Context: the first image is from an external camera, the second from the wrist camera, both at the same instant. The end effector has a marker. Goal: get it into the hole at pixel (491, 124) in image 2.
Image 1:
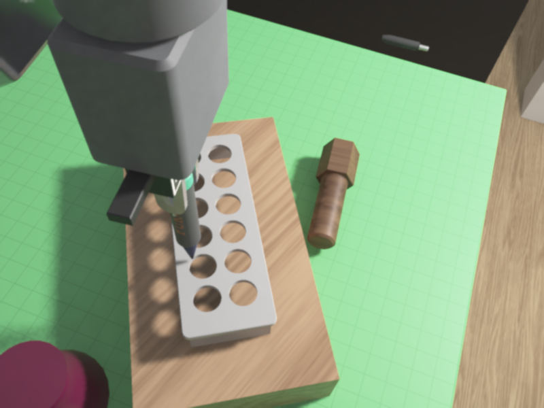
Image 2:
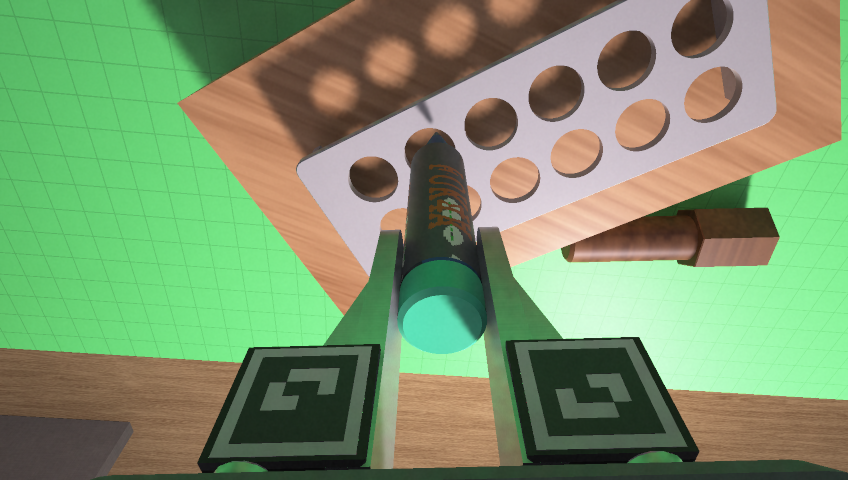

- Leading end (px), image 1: [192, 258]
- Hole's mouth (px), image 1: [199, 236]
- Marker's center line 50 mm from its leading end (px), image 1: [184, 217]
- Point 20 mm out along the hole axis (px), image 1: [196, 220]
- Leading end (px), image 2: [436, 134]
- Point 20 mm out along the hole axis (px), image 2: [498, 146]
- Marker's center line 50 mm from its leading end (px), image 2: [438, 203]
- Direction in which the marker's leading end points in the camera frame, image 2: [0.00, -0.54, 0.84]
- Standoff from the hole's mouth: 2.9 mm
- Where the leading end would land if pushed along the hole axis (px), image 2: [436, 131]
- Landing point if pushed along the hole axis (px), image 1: [192, 260]
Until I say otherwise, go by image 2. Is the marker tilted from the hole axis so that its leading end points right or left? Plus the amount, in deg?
0°
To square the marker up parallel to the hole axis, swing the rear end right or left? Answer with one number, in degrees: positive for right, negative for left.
0
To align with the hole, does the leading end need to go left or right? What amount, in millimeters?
Right, 18.6 mm
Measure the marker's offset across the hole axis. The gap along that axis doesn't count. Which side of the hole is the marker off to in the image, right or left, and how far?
Left, 18.6 mm
